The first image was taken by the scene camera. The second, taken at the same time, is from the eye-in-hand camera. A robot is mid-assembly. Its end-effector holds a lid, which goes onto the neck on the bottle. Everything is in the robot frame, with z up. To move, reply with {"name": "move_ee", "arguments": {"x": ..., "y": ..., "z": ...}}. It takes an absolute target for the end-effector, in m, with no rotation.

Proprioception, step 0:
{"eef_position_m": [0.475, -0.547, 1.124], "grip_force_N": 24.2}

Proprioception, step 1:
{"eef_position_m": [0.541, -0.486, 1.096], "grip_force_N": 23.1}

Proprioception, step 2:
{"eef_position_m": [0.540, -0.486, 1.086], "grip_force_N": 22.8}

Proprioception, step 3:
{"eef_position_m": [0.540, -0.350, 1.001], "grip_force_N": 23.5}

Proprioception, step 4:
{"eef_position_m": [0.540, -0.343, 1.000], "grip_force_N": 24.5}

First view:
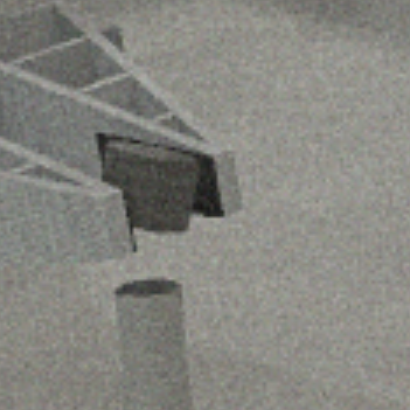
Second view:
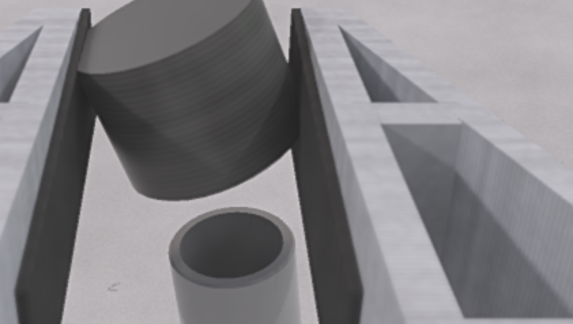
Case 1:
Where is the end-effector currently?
[0.540, -0.343, 1.000]
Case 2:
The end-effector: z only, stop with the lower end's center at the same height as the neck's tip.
{"name": "move_ee", "arguments": {"x": 0.540, "y": -0.343, "z": 0.988}}
